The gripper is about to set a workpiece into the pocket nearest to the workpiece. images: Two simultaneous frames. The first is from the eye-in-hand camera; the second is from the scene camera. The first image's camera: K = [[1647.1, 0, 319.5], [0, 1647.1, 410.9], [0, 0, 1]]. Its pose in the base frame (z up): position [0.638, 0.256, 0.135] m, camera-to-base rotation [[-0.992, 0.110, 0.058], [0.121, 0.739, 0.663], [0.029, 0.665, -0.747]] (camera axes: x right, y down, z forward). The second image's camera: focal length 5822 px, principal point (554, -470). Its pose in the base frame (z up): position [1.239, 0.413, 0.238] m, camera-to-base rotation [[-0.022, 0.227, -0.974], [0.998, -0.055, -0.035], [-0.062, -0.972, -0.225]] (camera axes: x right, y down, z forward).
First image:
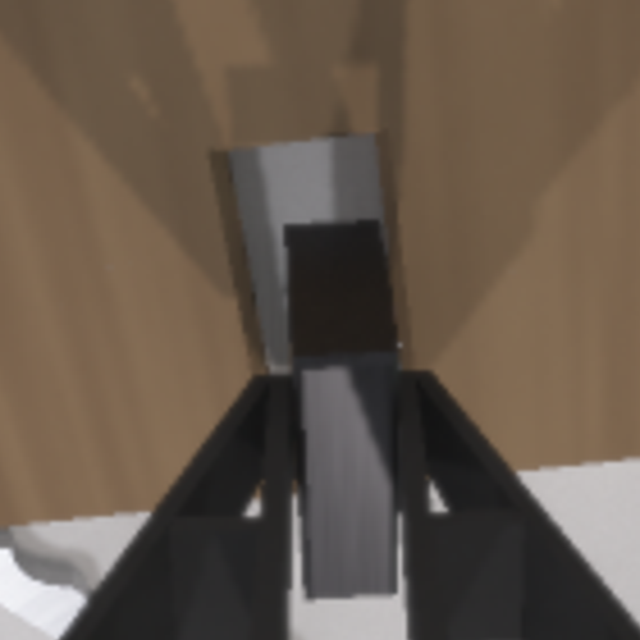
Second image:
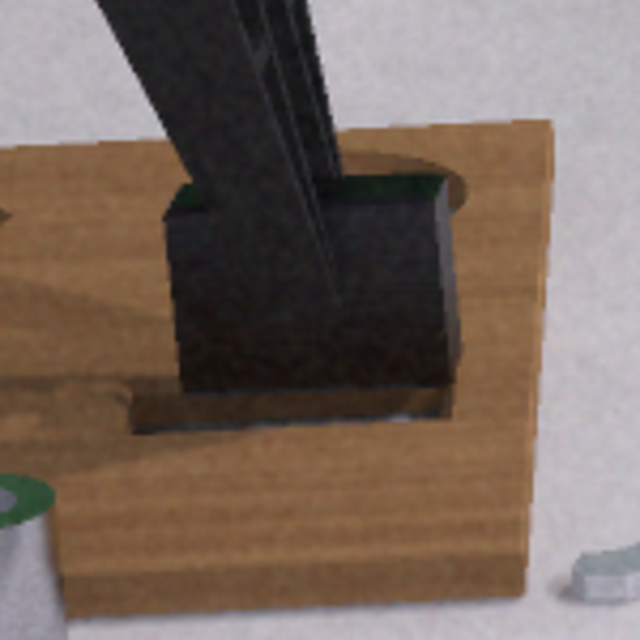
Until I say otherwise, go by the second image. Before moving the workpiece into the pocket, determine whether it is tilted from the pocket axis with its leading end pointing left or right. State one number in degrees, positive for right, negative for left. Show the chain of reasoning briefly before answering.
Leading end at (323, 380)
10 mm back along its center line: (314, 292)
If it were straight, that would be at (316, 293)
The difference has a component of 2.2 px left
At about 9.26 px/mm, that's 2.2 / 9.26 = 0.2 mm
Its back end leans asin(0.2 / 10) = 1° that way, so its leading end points right
So: 1

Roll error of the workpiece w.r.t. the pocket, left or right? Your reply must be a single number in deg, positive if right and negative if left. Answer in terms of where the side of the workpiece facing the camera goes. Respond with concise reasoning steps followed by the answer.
Across its leading end, its midline runs from (197, 385) to (450, 374)
Matched to the pocket, that would run from (195, 389) to (451, 370)
So it's rolled about 6° left
So: -6

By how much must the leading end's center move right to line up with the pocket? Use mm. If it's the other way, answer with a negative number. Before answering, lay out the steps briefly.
Leading end at (323, 380), pocket at (283, 399)
Gap along the axis ≈ 1.7 mm
Pushed straight in, it lands at (324, 394)
Its miss has a component of 41.1 px right
Scale that way ≈ 9.23 px/mm
Offset = 41.1 / 9.23 = 4.5 mm
So: -4.5
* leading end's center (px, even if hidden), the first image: (334, 341)
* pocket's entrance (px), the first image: (321, 297)
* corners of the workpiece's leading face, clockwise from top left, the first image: (292, 226), (370, 222), (372, 445), (301, 448)
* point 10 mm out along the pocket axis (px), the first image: (324, 362)
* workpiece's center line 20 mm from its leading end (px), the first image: (347, 476)
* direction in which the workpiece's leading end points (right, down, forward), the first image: [-0.05, -0.64, 0.77]
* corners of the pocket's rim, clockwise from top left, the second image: (130, 383), (445, 367), (439, 415), (118, 431)
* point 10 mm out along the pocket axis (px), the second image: (276, 312)
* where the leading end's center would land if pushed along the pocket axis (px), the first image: (333, 331)

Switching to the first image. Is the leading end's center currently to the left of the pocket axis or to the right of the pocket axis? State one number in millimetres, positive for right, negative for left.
1.0
